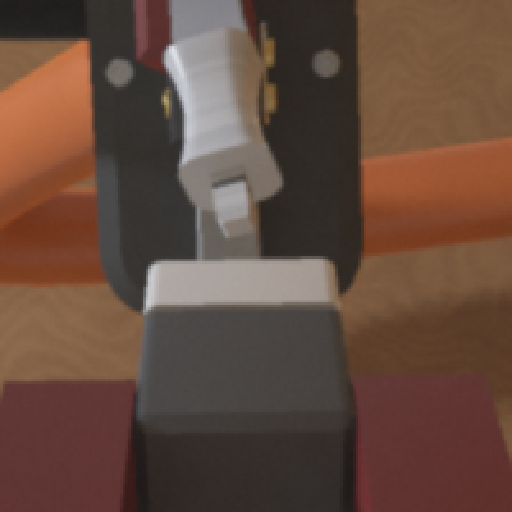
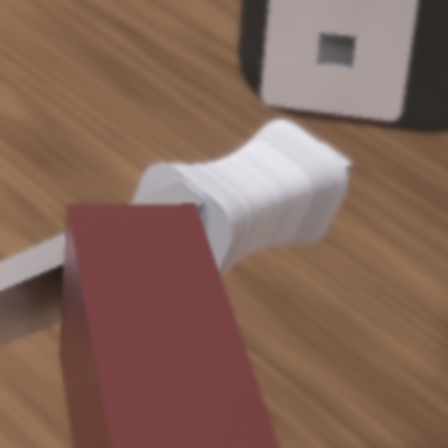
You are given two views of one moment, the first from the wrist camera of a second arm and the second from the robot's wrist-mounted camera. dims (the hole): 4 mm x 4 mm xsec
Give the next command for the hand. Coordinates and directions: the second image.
Swing the held object's back end 29° right and 3° to the far side, pivoting on its tip. Roll it 17° counterclockwise, as seen from its back end. Shift the held object 3 mm left and 1 mm to the far side. Then guide it straight in.
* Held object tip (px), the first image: [238, 226]
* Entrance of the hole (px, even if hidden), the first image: [243, 341]
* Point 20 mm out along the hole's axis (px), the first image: [241, 238]
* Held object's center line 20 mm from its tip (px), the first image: [217, 83]
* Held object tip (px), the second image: [333, 165]
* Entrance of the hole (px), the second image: [335, 50]
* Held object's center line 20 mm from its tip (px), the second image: [199, 221]
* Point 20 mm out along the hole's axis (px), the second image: [314, 127]
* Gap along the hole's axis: 28 mm
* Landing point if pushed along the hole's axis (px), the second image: [360, 50]
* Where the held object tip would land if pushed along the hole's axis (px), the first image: [239, 367]
